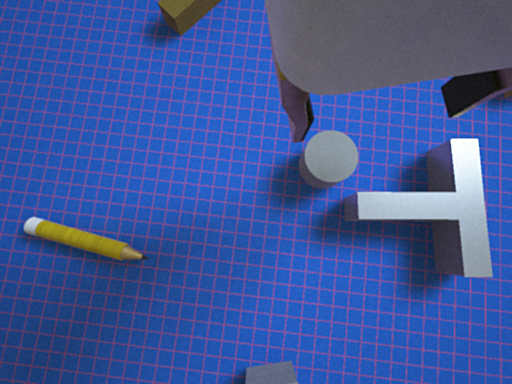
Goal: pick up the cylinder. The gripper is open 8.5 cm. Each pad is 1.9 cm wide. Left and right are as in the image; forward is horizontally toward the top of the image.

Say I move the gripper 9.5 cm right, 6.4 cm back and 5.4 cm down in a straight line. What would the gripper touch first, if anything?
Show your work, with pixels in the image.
Path of the gripper's tip: [372, 114] to [477, 227]
Height above the table: 9.5 cm to 4.0 cm
Nothing is in the way.
Answer: Nothing
